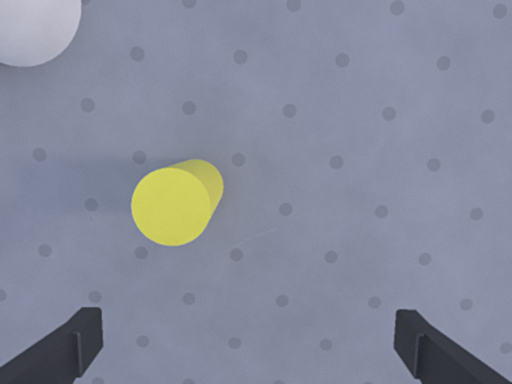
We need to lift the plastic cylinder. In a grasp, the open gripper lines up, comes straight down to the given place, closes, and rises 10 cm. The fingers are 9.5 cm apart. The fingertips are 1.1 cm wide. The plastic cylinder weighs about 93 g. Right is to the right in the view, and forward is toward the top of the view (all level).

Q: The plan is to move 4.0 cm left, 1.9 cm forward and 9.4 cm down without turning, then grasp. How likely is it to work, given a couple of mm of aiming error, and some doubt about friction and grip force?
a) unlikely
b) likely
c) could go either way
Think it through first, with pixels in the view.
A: Open fingertips: [96, 213] and [262, 215]
Their height above the table: 5.9 cm
Way in: clear.
The fingers overlap it by 2.4 cm from their tips.
Width at the pads: 3.9 cm
Once gripped, the pads press on it about 5° from head-on.
Weight: about 93 g
Center of mass: [185, 195], 0.9 cm horizontally from the middle of where it's gripped
The pads can hold that.
Answer: b
